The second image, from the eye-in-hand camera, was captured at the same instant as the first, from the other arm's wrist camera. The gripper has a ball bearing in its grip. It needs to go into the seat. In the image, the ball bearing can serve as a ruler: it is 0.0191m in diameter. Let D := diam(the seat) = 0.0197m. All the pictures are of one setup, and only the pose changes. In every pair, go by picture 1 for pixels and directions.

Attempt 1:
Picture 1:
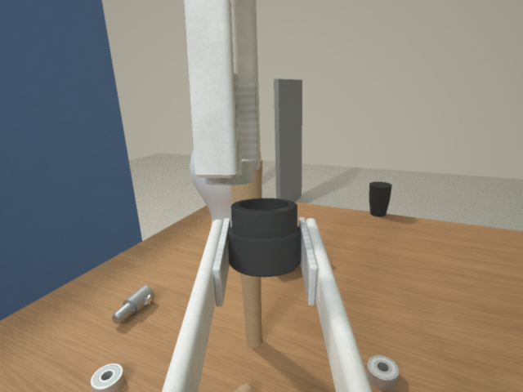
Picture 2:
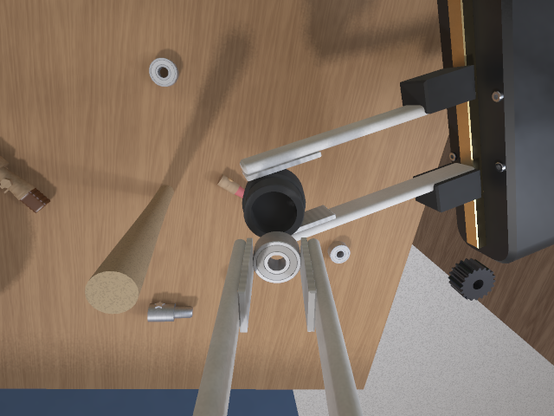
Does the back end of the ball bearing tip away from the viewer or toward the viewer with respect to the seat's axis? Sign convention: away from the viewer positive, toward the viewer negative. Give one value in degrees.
0

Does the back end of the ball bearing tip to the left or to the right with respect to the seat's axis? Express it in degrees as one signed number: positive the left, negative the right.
+1
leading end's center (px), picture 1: [229, 181]
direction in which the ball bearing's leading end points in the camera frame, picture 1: [0.03, 0.99, 0.17]
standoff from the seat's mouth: 8.6 mm

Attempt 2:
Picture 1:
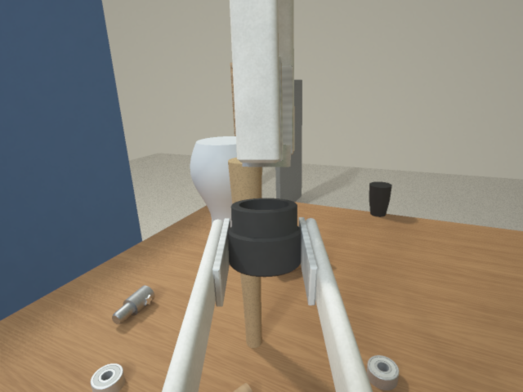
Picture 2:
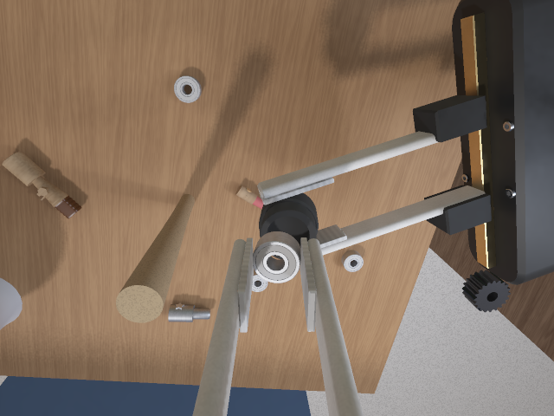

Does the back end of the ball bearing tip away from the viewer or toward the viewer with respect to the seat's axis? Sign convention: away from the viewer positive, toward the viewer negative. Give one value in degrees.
+4

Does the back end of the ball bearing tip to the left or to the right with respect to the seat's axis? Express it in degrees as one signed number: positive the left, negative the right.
-1
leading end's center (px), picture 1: [266, 166]
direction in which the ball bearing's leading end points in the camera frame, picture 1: [0.00, 0.99, 0.11]
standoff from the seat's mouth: 14.4 mm

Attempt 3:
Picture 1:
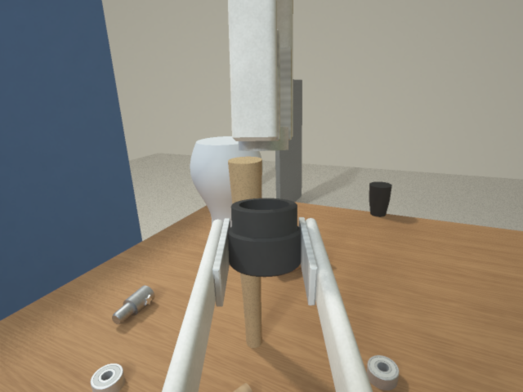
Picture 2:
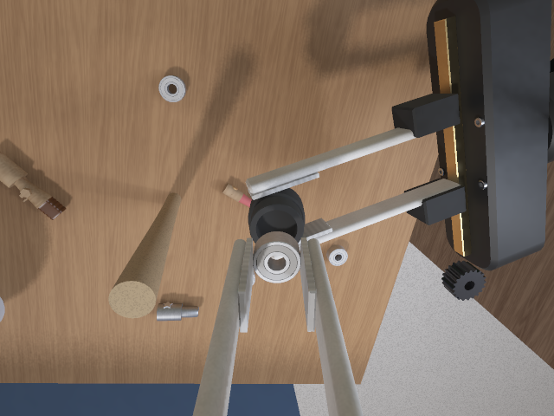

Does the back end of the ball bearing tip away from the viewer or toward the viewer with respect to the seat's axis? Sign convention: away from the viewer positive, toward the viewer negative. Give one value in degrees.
0

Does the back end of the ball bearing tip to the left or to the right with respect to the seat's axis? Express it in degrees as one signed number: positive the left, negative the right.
0
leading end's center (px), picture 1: [263, 149]
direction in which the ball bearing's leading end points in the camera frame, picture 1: [0.01, 0.98, 0.17]
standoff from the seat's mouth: 21.1 mm
